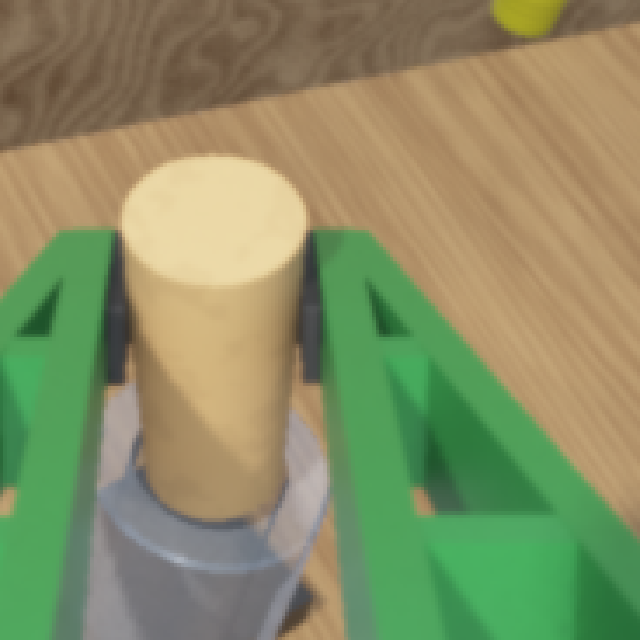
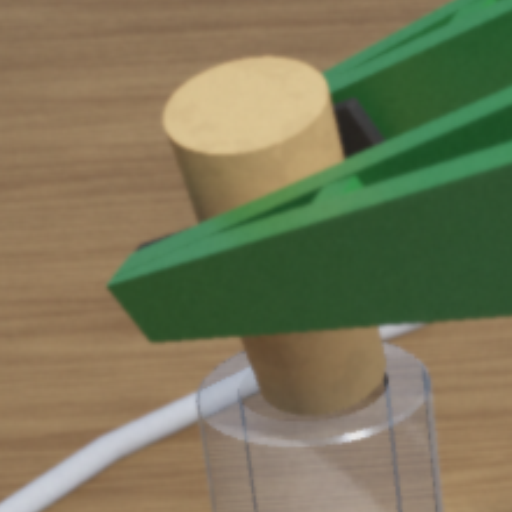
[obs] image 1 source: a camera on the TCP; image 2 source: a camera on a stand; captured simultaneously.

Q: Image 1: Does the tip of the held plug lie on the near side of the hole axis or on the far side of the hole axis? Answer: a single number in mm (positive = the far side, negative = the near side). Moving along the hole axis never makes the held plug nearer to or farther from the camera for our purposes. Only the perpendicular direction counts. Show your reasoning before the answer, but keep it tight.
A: Image 1: leading end at (214, 463), hole at (210, 463)
Image 2: leading end at (322, 373), hole at (313, 385)
Let g be the gap along the axis, d the offset away from image 1's camera, and s the offset to the right in image 1
s ≈ 0.3 mm
In image 1 it looks 0.1 mm out along the axis: 0.64 g + 0.77 d = 0.1
In image 2 it looks 0.9 mm out along the axis: 0.89 g + 0.34 d + 0.31 s = 0.9
Solving: g = 1.3 mm, d = -0.9 mm
So: -0.9
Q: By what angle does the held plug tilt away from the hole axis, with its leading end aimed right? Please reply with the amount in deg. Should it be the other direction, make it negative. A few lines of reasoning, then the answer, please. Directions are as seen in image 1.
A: Leading end at (214, 463)
20 mm back along its center line: (213, 282)
If it were straight, that would be at (275, 290)
The difference has a component of 60.9 px left
At about 14.28 px/mm, that's 60.9 / 14.28 = 4.3 mm
Its top leans asin(4.3 / 20) = 12° that way, so its leading end points right
So: +12
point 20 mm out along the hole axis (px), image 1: (271, 291)
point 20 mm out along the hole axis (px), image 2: (286, 159)
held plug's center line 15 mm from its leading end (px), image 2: (280, 225)
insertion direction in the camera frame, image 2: [0.00, 0.82, 0.58]
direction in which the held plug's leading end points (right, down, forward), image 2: [0.10, 0.68, 0.72]
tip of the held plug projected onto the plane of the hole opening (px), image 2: (324, 387)
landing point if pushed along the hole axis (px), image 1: (210, 474)
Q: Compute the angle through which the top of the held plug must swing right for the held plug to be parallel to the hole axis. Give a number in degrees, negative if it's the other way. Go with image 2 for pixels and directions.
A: +7
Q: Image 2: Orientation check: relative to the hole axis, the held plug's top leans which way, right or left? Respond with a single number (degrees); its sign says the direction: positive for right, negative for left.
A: -7
